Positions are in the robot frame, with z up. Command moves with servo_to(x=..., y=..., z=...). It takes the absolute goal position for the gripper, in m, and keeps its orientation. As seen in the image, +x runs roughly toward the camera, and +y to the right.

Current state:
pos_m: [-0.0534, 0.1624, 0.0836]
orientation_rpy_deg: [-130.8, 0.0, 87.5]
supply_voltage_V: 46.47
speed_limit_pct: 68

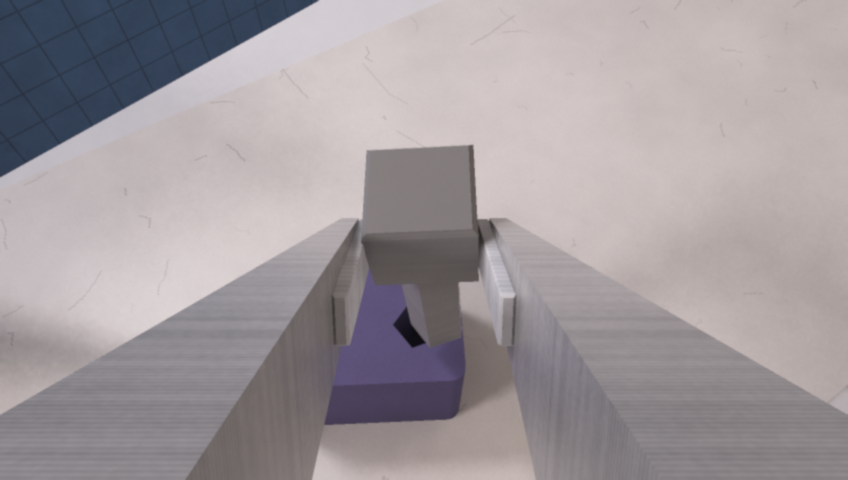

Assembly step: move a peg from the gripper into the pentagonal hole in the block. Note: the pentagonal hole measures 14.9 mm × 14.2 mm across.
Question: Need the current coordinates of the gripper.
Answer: [-0.0534, 0.1624, 0.0836]
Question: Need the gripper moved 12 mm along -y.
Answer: servo_to(x=-0.0534, y=0.1504, z=0.0836)
